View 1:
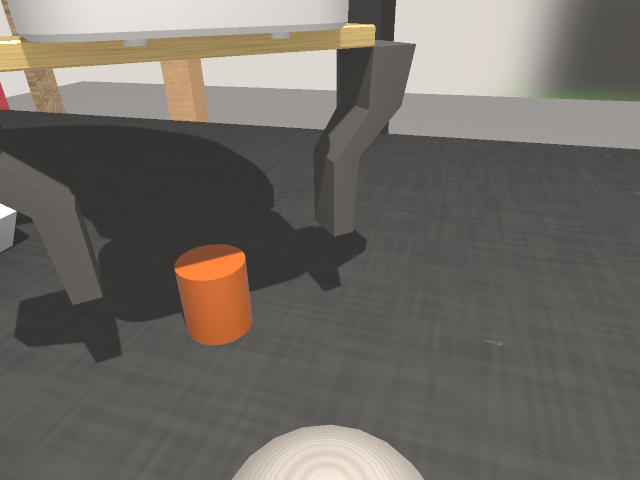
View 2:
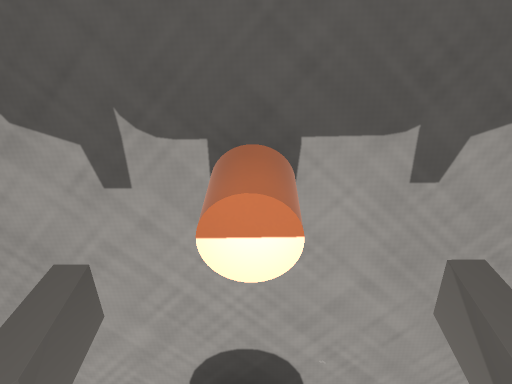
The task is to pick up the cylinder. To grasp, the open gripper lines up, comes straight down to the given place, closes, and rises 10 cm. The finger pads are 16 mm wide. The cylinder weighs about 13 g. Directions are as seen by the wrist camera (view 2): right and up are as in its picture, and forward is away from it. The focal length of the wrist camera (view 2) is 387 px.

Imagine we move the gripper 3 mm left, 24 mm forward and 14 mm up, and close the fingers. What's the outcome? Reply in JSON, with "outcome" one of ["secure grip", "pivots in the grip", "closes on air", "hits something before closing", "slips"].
{"outcome": "secure grip"}
